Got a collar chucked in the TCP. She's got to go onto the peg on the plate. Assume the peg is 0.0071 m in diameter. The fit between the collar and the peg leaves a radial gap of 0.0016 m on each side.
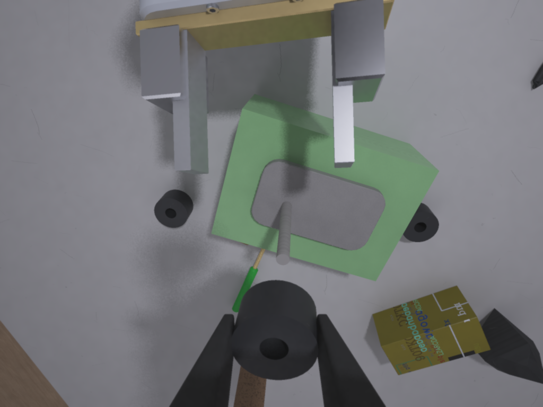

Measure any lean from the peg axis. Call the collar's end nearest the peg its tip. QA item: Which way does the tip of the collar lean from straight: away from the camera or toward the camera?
The tip leans 3.3° away from the camera.
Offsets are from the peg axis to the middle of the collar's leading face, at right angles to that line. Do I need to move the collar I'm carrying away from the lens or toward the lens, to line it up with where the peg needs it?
I need to move it away from the lens.
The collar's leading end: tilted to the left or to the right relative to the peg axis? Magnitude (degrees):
right, 1.0 deg
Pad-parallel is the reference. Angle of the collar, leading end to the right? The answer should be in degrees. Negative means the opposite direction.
5.2
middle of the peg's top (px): (282, 259)
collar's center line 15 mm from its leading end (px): (274, 340)
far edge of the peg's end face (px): (282, 265)
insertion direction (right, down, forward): [0.07, -0.45, 0.89]
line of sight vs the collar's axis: 41.6 deg
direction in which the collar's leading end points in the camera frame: [0.09, -0.39, 0.92]
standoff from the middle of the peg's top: 0.0418 m
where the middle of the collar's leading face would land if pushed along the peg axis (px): (282, 251)
